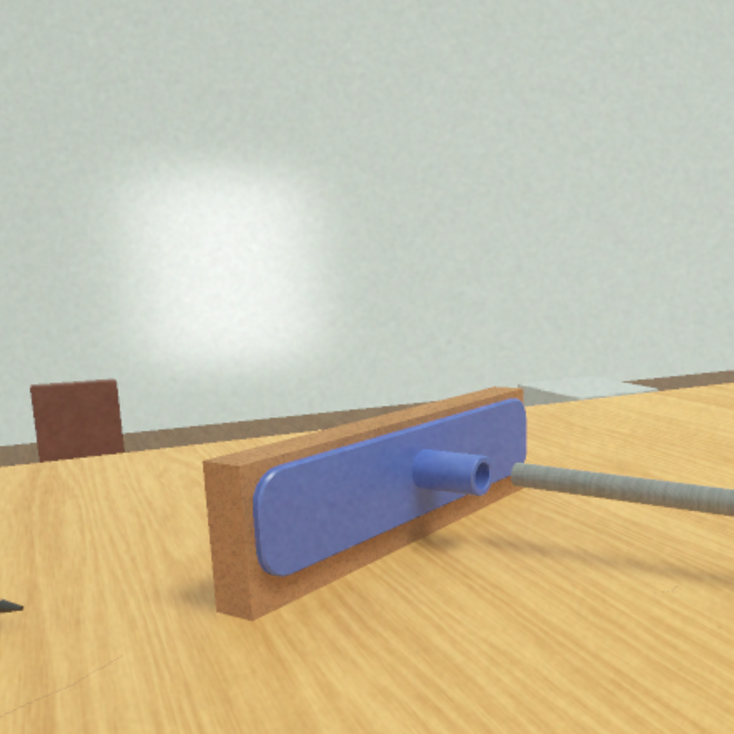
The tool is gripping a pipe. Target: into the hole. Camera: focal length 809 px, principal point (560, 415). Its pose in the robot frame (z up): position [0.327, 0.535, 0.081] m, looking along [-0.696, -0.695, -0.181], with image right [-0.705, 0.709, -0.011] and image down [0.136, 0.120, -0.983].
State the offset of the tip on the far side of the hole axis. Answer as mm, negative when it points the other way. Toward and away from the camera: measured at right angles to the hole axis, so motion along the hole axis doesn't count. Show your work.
Tip at (516, 474), hole at (483, 476)
Gap along the axis ≈ 7.0 mm
Pushed straight in, it lands at (496, 471)
Its miss has a component of 12.4 px to the far side
Scale that way ≈ 1.81 px/mm
Offset = 12.4 / 1.81 = 6.9 mm
So: 6.9
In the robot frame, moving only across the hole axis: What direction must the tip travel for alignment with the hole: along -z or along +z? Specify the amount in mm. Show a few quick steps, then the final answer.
Move toward the bottom of the picture ≈ 1.7 mm, along [0.28, 0.09, -0.96]
Move to the far side ≈ -6.9 mm, along [-0.91, -0.29, -0.29]
z: 1.7 × -0.96 + -6.9 × -0.29 = 0.4 mm
So: +z, 0.4 mm
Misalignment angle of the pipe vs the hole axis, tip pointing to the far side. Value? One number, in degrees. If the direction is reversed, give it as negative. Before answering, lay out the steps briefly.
If it were straight, the pipe would be seen about 61° from end-on
It's seen about 61° from end-on
Its tail end leans 61 - 61 = 0°
So: 0
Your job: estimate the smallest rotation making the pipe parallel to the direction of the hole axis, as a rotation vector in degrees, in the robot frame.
[1, 0, 0]
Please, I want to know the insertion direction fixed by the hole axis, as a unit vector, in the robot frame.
[0.30, -0.95, 0.00]
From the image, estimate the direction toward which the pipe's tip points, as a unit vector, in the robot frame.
[0.31, -0.95, 0.01]
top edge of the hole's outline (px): (484, 462)
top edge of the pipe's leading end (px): (518, 462)
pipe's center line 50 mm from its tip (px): (682, 496)
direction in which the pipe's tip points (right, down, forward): [-0.89, -0.08, 0.44]
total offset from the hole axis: 7.1 mm
